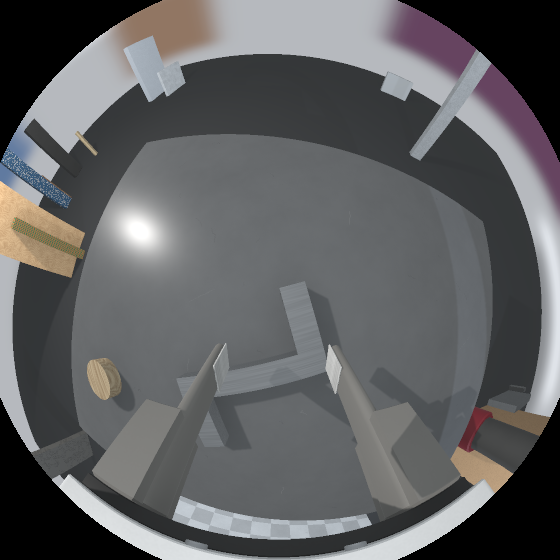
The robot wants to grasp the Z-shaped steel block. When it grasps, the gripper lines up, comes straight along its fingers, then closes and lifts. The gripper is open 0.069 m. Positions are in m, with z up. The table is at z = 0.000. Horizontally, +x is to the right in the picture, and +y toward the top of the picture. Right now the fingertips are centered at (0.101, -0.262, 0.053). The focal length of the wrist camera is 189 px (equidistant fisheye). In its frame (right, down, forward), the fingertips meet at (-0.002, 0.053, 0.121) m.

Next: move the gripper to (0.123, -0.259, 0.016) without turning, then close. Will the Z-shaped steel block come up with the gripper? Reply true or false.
false

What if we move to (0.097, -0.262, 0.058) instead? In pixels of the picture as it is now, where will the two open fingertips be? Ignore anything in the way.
(220, 356) and (323, 358)

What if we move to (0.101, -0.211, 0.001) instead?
(242, 293) and (313, 294)
